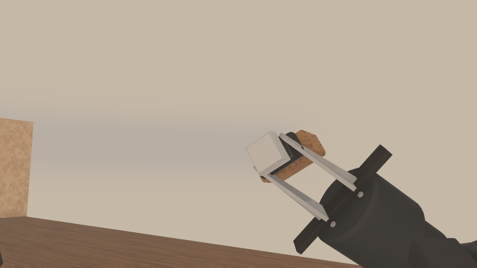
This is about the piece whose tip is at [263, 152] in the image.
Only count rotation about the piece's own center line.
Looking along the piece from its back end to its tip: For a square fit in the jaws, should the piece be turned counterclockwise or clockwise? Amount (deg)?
Clockwise, 18°

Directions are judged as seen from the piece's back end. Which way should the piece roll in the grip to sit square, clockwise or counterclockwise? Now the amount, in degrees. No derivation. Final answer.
Clockwise, 18°

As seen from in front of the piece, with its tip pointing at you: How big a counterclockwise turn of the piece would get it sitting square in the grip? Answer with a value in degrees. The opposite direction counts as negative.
18

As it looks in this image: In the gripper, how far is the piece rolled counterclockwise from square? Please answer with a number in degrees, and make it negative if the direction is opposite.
-18
